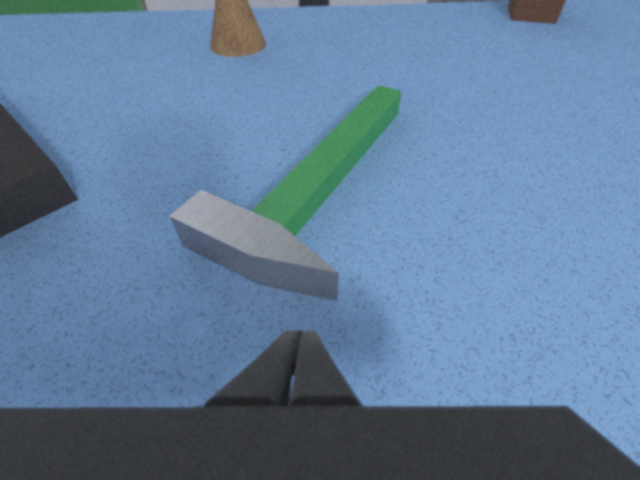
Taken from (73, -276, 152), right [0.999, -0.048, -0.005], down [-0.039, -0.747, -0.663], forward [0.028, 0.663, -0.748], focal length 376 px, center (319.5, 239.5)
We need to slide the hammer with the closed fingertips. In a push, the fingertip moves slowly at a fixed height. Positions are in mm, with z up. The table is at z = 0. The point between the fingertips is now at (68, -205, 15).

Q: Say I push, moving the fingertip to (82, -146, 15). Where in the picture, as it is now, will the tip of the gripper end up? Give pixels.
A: (326, 228)

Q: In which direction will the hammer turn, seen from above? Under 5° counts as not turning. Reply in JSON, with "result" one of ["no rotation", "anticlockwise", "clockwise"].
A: {"result": "anticlockwise"}
